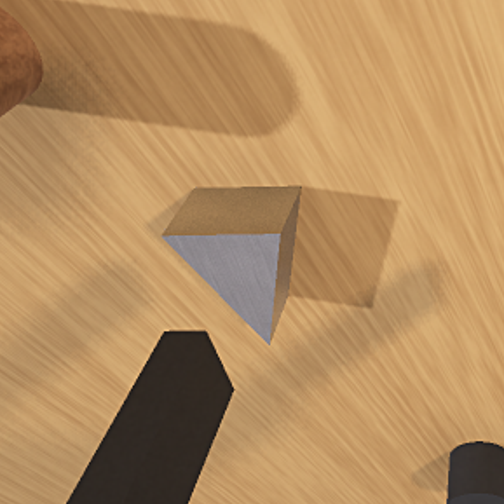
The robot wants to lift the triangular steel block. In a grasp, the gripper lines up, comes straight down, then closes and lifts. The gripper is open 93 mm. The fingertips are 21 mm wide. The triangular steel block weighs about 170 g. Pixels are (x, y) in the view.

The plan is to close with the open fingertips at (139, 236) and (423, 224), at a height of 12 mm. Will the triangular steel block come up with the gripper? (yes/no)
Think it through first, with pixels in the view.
Way in: clear.
The fingers overlap it by 10 mm from their tips.
Width at the pads: 34 mm
Once gripped, the pads press on it head-on.
Weight: about 170 g
Center of mass: (251, 250), 12 mm horizontally from the middle of where it's gripped
The pads can hold that.
Answer: yes
